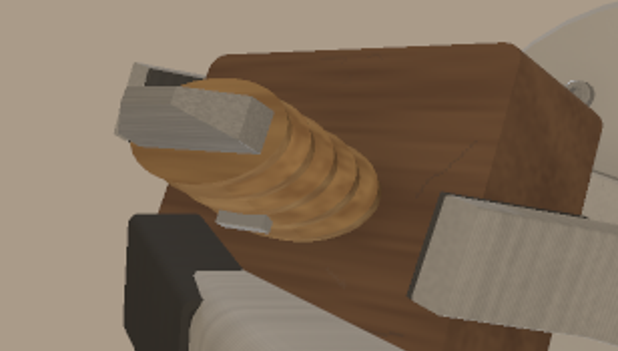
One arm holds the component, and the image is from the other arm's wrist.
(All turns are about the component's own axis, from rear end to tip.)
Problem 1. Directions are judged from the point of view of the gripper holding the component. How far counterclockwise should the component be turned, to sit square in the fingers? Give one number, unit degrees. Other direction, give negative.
+17
